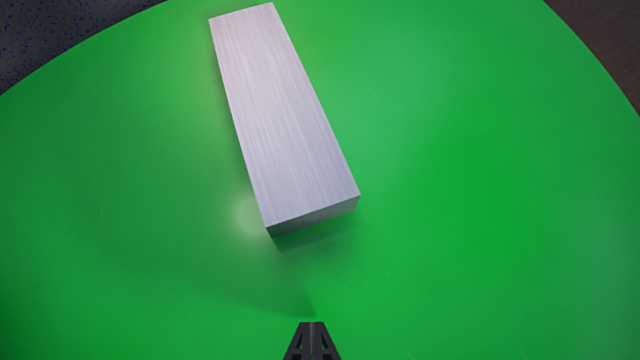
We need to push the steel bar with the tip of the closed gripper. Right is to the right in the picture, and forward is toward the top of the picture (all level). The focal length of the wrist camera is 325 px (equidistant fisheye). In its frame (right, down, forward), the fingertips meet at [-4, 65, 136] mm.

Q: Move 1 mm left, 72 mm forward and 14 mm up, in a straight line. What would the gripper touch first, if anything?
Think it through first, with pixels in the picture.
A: Path of the gripper's tip: [311, 325] to [310, 165]
Height above the table: 5 mm to 19 mm
After 46 mm, a finger hits the steel bar at [298, 220].
Answer: The steel bar

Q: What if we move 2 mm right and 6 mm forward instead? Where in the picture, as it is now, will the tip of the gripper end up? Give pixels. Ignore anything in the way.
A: [315, 311]

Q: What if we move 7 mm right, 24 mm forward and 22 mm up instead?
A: [329, 266]
